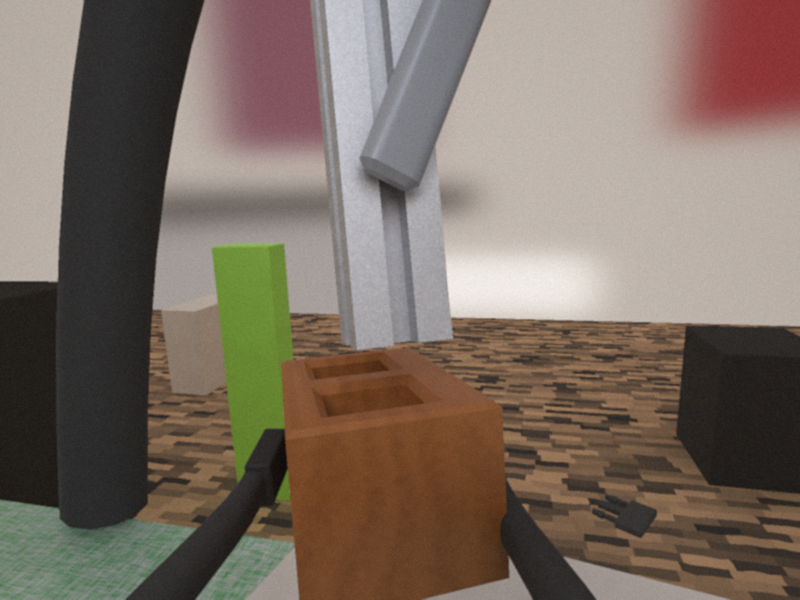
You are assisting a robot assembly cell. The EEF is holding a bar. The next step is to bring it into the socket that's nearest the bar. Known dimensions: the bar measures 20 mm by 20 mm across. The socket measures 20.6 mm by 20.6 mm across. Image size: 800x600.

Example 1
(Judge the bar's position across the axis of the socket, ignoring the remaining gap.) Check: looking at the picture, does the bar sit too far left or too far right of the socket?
Too far right

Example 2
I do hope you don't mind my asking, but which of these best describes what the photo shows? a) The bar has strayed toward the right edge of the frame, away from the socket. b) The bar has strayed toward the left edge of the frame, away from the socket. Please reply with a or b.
a

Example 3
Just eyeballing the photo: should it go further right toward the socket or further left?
It should go further left.

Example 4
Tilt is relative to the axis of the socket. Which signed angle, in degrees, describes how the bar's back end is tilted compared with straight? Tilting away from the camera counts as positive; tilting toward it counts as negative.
+5°

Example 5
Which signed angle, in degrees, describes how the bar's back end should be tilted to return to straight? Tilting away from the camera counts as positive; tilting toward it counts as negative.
-5°

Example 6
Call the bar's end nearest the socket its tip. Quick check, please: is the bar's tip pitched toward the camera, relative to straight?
Yes
